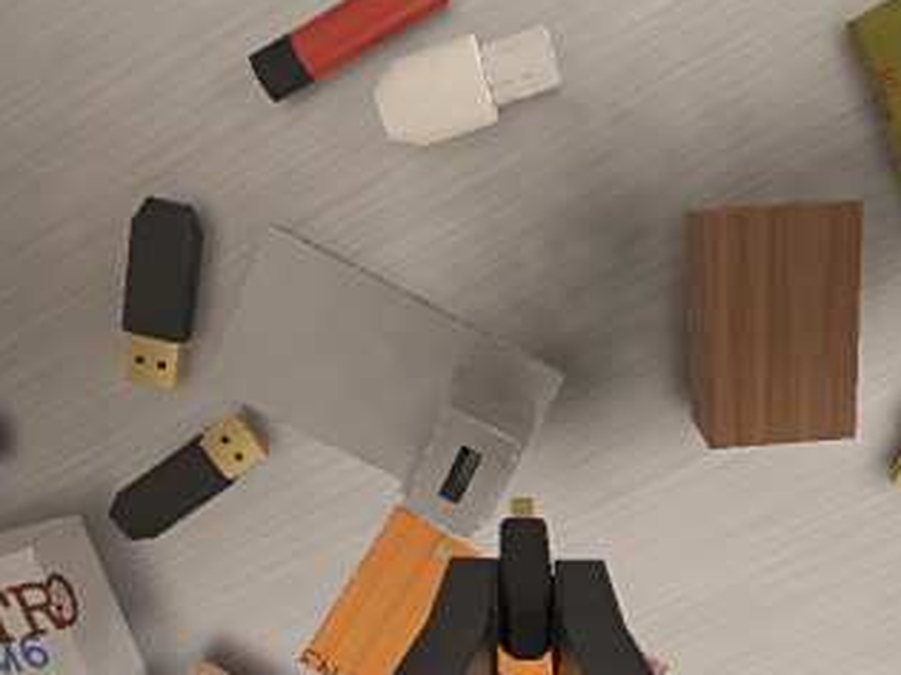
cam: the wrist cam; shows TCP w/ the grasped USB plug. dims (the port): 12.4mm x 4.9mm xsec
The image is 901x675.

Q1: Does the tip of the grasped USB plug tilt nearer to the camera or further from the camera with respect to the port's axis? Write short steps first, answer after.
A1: If it were straight, the grasped USB plug would be seen about 20° from end-on
It's seen about 25° from end-on
Its back end leans 25 - 20 = 5° further from the camera, so its tip points nearer to the camera
=> nearer

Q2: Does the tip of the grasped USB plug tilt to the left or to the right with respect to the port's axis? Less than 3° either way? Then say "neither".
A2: left

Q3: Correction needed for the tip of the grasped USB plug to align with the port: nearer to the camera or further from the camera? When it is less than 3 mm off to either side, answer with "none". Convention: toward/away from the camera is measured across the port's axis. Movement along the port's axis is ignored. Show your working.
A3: Tip at (521, 524), port at (460, 475)
Gap along the axis ≈ 10.9 mm
Pushed straight in, it lands at (522, 506)
Its miss has a component of 18.6 px further from the camera
Scale that way ≈ 4.44 px/mm
Offset = 18.6 / 4.44 = 4.2 mm
=> nearer

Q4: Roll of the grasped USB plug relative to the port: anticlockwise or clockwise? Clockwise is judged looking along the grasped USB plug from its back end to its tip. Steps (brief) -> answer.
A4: Across its tip, its midline runs from (510, 524) to (532, 524)
Matched to the port, that would run from (511, 519) to (530, 528)
So it's rolled about 26° anticlockwise
=> anticlockwise

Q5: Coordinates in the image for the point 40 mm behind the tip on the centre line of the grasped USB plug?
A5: (527, 626)

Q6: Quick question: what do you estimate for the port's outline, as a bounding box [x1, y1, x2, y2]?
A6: [437, 445, 483, 505]

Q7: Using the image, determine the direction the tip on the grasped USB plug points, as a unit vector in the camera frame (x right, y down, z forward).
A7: [-0.04, -0.43, 0.90]

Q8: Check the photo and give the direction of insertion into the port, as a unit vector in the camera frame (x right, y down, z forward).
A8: [0.02, -0.34, 0.94]

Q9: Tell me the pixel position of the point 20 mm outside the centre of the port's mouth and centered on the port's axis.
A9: (450, 505)

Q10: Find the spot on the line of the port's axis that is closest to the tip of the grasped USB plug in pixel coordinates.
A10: (455, 491)

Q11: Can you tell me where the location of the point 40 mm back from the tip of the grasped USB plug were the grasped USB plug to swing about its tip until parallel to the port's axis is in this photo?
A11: (513, 605)
